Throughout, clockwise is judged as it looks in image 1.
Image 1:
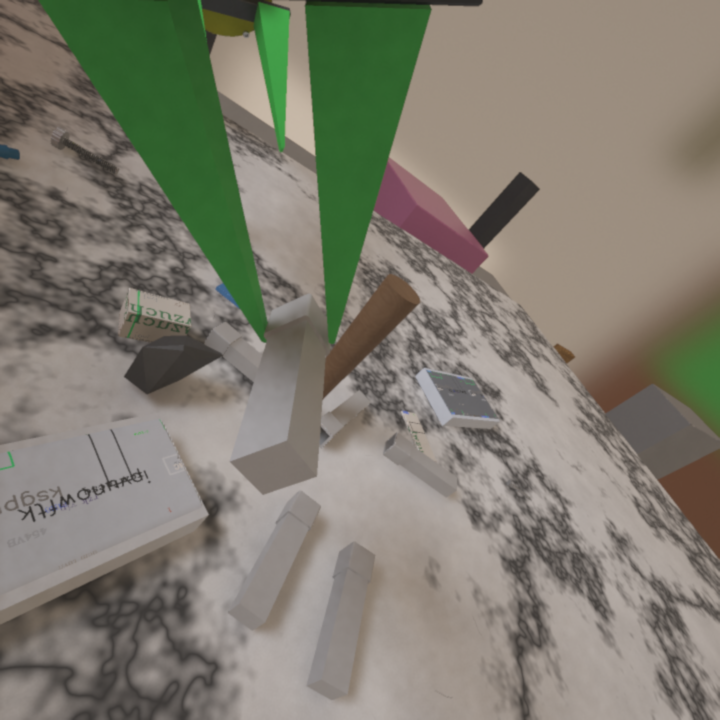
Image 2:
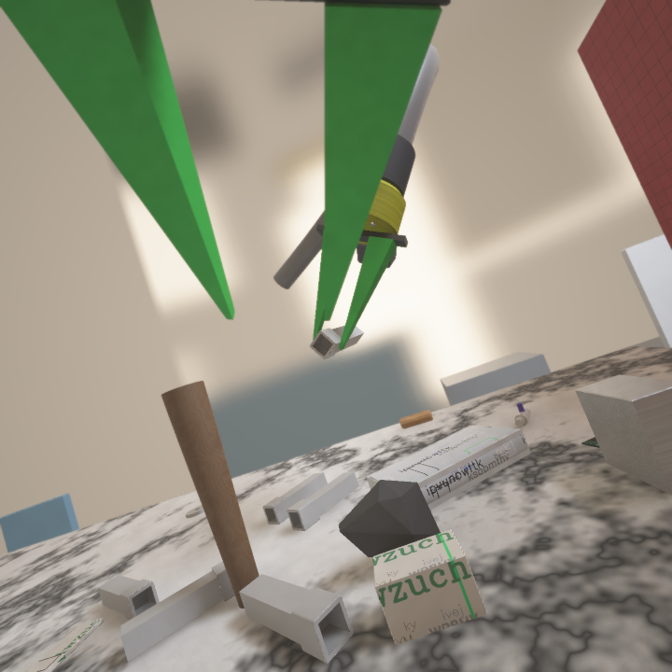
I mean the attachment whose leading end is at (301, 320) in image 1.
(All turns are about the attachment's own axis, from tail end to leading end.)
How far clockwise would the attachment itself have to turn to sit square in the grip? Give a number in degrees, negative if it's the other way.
26.4
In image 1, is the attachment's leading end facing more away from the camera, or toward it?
away
